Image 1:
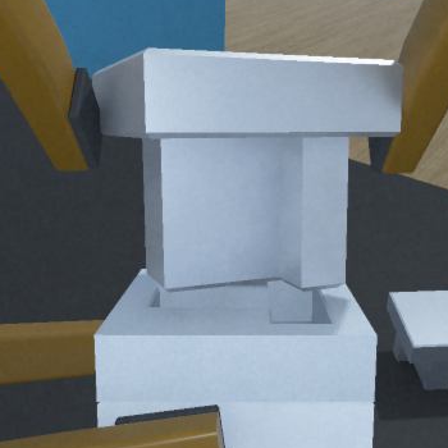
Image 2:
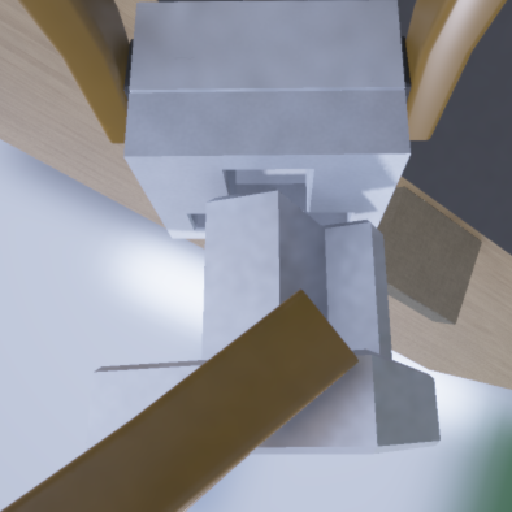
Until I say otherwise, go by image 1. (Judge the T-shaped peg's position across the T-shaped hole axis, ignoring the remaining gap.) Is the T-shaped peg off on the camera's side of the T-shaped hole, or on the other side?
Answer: the other side
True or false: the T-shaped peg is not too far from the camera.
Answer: False
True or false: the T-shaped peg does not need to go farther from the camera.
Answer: True
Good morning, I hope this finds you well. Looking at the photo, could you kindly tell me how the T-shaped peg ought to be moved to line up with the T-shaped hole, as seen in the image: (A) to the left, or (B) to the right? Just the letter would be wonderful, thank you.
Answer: B
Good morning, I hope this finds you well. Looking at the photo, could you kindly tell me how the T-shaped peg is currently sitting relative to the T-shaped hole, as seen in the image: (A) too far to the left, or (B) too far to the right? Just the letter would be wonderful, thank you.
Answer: A
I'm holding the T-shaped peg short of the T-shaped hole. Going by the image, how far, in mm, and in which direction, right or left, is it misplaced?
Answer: 1.0 mm, left
